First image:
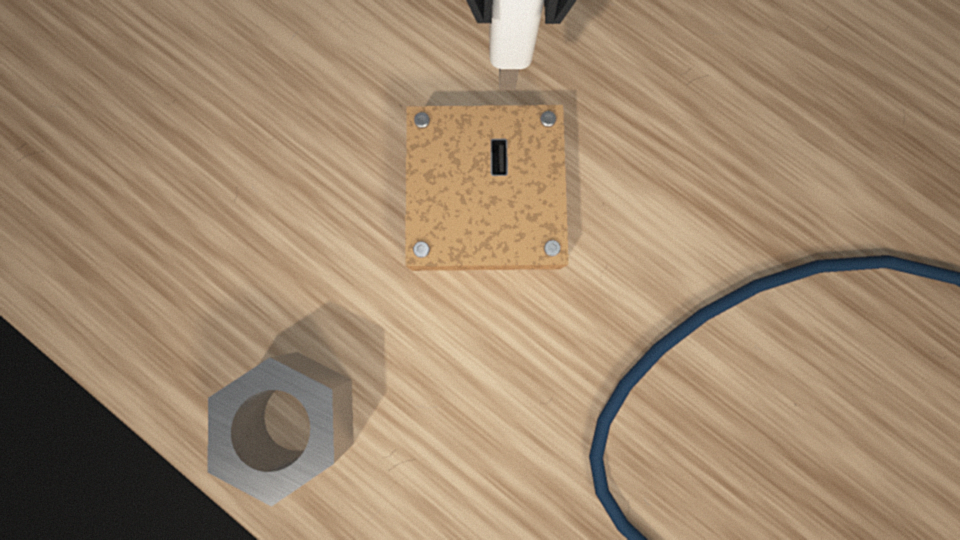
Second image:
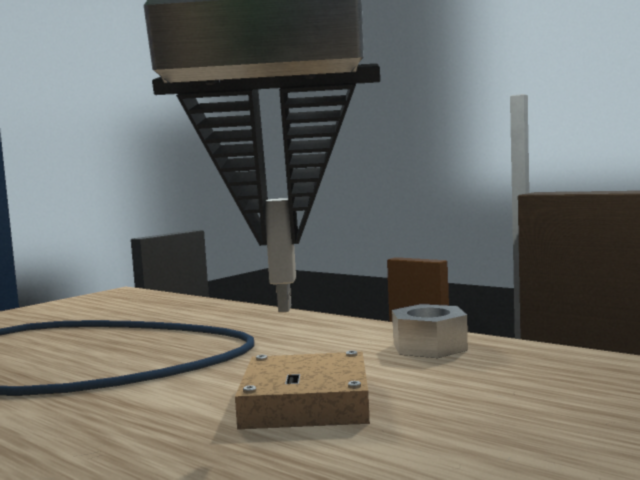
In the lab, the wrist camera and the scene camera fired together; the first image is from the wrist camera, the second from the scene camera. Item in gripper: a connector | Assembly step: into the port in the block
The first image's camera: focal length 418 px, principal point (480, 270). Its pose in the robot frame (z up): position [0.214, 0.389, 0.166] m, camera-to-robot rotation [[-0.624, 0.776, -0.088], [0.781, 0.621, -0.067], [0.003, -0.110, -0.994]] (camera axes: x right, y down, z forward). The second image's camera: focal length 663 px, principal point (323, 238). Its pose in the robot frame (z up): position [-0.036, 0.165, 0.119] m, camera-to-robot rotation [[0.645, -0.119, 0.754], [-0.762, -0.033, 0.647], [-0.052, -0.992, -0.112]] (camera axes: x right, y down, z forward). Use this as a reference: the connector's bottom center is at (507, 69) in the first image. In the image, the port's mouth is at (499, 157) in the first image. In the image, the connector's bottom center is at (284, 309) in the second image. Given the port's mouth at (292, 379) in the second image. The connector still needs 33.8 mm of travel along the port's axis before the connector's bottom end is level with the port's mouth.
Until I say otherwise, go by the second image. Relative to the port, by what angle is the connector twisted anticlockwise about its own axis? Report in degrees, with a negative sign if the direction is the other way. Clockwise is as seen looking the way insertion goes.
-1
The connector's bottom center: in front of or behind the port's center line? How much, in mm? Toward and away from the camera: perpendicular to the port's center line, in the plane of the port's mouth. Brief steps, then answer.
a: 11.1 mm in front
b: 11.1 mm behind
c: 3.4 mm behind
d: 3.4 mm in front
The second image: bottom at (284, 309), port at (292, 379)
The first image: bottom at (507, 69), port at (499, 157)
Let g be the gap along the axis, d the offset away from the second image's camera, and s the offset to the right in the second image
s ≈ -1.7 mm
In the second image it looks 28.6 mm out along the axis: 0.95 g + 0.31 d = 28.6
In the first image it looks 22.9 mm out along the axis: 0.37 g - 0.91 d - 0.21 s = 22.9
Solving: g = 33.7 mm, d = -11.1 mm
Answer: a
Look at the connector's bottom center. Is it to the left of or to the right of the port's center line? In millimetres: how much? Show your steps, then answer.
Bottom at (284, 309), port at (292, 379)
Gap along the axis ≈ 33.8 mm
Pushed straight in, it lands at (289, 387)
Its miss has a component of 3.9 px to the left
Scale that way ≈ 2.33 px/mm
Offset = 3.9 / 2.33 = 1.7 mm
Answer: 1.7 mm left
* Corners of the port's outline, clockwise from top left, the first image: (491, 140), (506, 139), (506, 174), (492, 175)
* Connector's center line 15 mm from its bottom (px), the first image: (511, 31)
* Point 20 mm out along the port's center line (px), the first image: (502, 132)
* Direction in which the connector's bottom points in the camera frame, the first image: [0.00, 0.11, 0.99]
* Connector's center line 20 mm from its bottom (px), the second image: (281, 261)
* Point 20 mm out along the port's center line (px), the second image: (290, 334)
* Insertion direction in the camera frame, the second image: [0.05, 0.99, 0.11]
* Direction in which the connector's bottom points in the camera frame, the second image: [0.05, 0.99, 0.11]
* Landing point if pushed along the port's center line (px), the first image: (500, 126)
